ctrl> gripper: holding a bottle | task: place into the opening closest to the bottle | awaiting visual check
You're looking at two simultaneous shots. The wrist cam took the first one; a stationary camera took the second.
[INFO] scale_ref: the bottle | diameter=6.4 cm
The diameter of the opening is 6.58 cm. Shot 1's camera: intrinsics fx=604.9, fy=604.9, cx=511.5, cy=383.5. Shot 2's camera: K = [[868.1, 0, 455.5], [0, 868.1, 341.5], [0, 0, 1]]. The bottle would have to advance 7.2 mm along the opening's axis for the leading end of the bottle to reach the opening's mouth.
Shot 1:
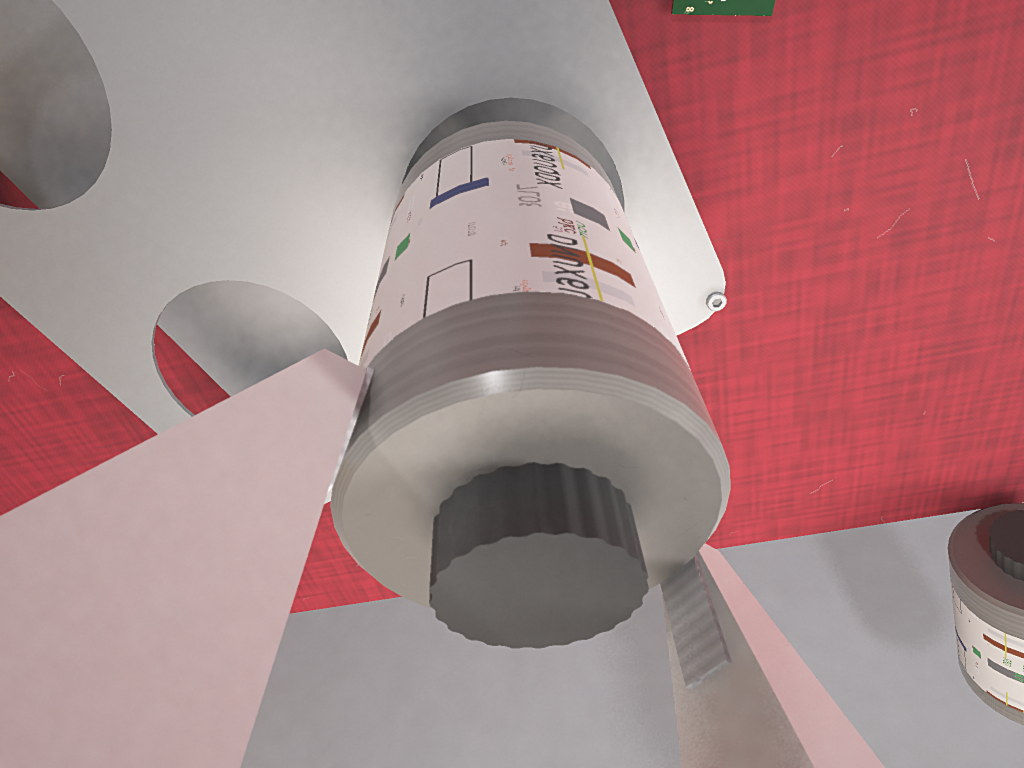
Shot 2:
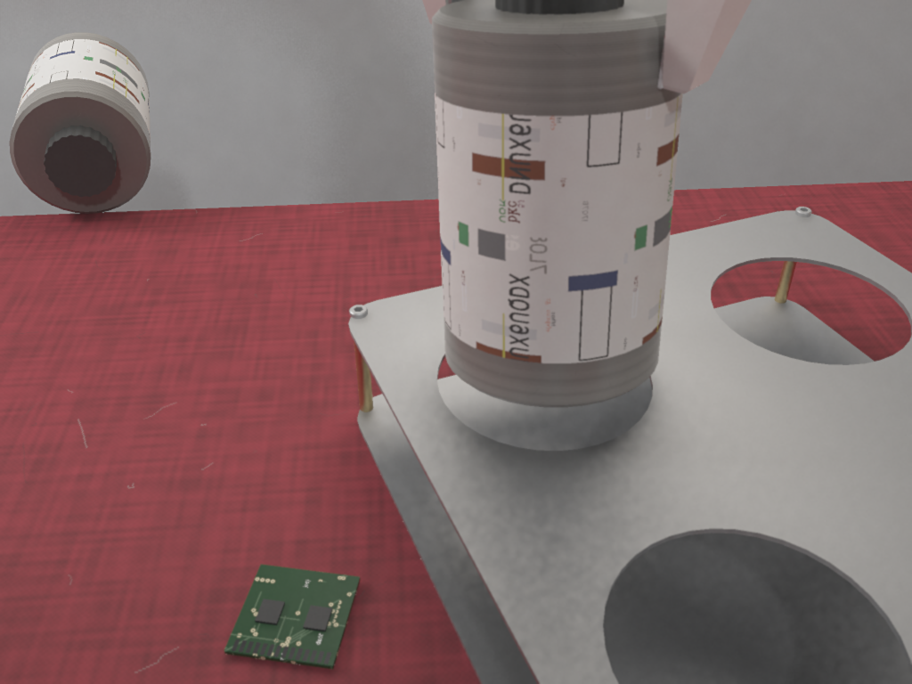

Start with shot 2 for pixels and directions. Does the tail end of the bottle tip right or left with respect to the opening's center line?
left
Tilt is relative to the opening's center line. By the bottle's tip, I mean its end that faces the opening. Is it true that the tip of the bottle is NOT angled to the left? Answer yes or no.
yes
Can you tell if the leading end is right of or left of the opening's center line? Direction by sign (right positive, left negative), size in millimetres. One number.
1.5
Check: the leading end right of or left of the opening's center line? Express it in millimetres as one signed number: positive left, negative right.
-1.5
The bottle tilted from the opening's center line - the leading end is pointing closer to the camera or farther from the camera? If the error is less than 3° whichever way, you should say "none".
closer
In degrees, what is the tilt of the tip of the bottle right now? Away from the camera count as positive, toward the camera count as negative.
-8°
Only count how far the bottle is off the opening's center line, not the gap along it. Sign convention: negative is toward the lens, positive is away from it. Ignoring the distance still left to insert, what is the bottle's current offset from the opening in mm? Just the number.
1.8
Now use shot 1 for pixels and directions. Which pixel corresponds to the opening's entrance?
x=511, y=220
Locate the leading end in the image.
x=506, y=235
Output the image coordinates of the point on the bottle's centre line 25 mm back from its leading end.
x=510, y=281
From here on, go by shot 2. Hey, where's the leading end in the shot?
x=550, y=355
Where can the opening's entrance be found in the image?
x=544, y=376
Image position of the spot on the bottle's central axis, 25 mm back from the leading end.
x=552, y=279
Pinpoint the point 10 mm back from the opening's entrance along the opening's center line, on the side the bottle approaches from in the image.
x=546, y=350
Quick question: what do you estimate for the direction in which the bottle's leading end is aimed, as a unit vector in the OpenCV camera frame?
[0.03, 0.88, 0.47]
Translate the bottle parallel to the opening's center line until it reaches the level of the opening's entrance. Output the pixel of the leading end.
x=549, y=373
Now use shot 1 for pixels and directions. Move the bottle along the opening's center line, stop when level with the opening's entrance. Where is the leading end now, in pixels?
x=506, y=226
